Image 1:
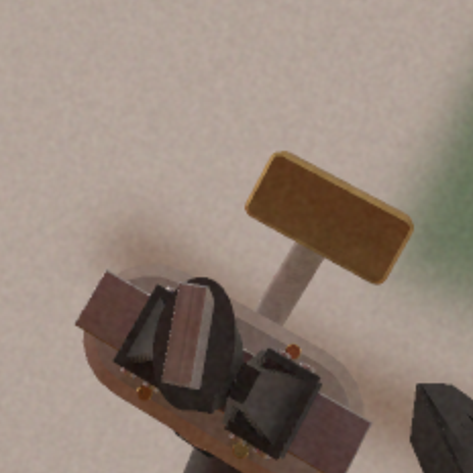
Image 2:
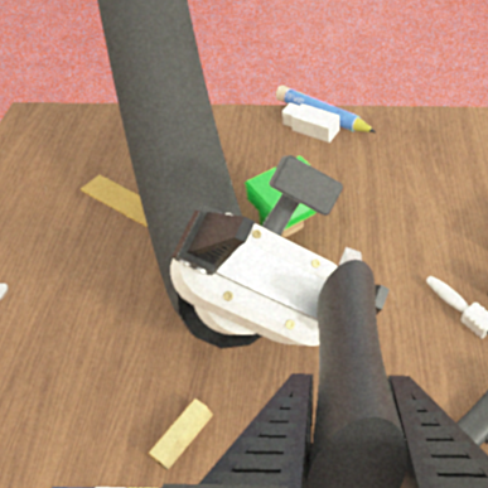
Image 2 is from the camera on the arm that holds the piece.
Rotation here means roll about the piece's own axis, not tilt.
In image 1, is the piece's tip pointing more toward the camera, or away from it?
toward
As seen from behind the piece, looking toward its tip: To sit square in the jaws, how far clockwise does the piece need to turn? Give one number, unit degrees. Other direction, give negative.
-20
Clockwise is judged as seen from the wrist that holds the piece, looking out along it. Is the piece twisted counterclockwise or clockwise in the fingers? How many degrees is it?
clockwise, 20 degrees
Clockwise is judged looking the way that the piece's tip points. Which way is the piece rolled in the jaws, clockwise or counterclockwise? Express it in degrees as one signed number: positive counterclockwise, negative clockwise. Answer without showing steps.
-20
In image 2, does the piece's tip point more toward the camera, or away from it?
away
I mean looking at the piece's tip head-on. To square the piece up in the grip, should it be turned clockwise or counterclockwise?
clockwise
